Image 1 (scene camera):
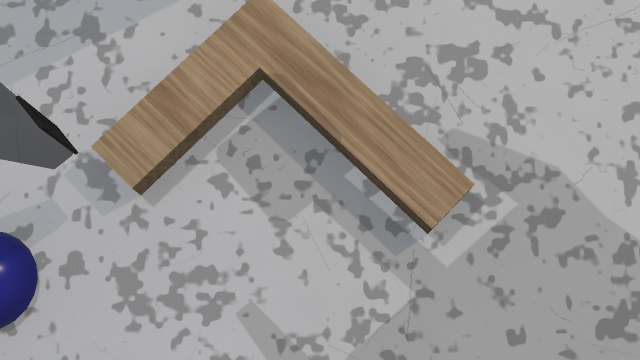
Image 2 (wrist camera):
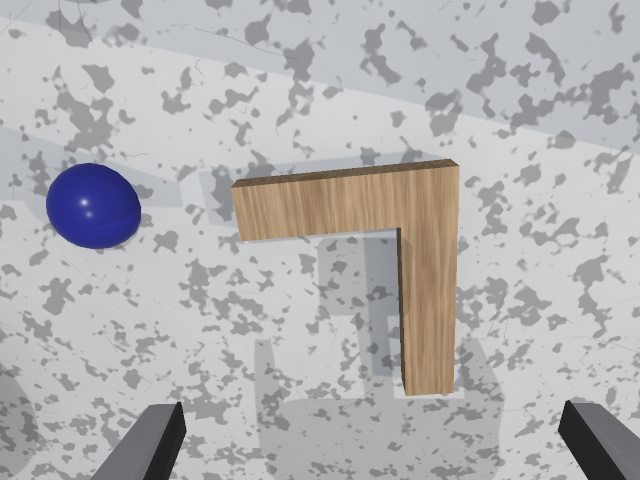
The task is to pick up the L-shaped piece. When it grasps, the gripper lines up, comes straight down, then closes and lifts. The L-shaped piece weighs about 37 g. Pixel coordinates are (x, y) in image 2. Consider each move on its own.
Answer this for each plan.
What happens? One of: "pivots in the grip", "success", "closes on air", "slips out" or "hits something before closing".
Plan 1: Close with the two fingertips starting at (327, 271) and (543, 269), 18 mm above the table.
closes on air
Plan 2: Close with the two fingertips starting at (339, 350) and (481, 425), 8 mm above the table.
slips out
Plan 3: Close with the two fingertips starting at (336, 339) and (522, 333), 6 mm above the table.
success
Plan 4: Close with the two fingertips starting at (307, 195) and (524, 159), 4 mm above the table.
hits something before closing
